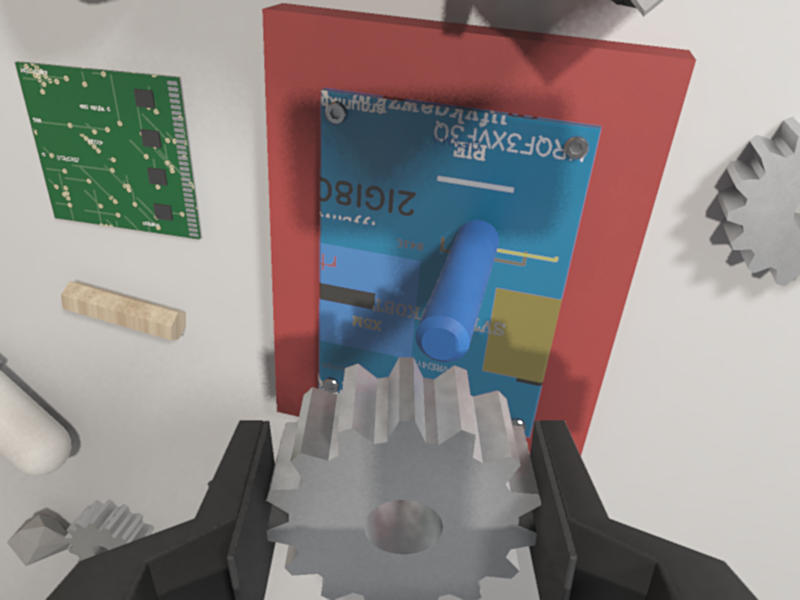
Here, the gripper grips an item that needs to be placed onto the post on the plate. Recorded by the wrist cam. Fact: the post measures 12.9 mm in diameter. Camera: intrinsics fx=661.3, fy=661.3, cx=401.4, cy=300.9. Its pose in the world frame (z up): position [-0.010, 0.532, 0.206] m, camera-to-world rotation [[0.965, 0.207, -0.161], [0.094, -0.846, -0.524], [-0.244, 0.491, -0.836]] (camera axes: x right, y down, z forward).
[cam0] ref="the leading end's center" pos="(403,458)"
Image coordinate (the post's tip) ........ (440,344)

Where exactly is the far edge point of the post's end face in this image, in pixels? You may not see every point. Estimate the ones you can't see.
(435,358)
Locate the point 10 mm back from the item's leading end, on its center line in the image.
(403,498)
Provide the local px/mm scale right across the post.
4.3
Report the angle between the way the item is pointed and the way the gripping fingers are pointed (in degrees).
0.0
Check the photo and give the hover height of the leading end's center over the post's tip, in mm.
35.1
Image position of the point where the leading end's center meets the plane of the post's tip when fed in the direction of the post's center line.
(439,354)
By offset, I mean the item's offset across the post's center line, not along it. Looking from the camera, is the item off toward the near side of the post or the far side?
Far side
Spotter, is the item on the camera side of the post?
No
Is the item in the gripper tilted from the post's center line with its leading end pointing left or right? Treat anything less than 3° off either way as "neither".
Left
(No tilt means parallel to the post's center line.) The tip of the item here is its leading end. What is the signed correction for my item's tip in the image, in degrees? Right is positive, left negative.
13.6°
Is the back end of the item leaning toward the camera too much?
Yes
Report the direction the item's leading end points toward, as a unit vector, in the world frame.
[-0.24, -0.03, -0.97]
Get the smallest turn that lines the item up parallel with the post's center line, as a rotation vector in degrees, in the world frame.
[2, -14, 0]
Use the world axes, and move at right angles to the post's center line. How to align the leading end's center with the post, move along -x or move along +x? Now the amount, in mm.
0.2 mm -x
